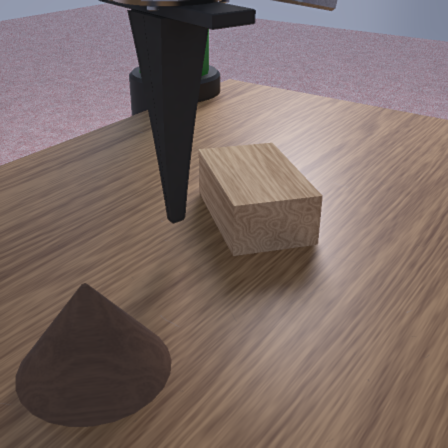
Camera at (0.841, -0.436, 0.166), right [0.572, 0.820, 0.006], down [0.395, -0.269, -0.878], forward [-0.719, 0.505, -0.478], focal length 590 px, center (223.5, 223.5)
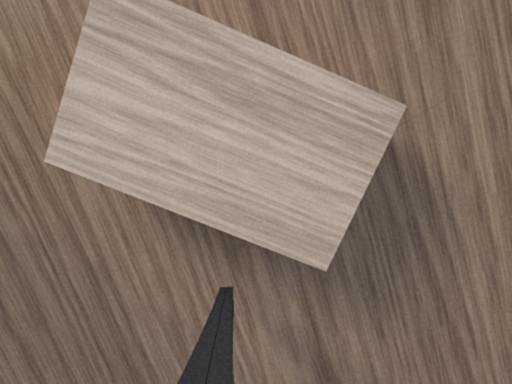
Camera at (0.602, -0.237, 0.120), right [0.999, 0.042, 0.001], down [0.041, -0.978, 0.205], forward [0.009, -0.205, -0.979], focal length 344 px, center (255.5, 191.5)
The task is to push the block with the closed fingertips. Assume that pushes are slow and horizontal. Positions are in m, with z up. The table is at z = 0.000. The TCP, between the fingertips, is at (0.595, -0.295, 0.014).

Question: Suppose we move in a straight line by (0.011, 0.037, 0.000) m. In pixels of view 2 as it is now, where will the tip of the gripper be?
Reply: (266, 188)

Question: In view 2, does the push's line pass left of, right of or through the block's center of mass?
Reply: Right of it

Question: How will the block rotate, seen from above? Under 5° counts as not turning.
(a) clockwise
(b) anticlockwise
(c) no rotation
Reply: b
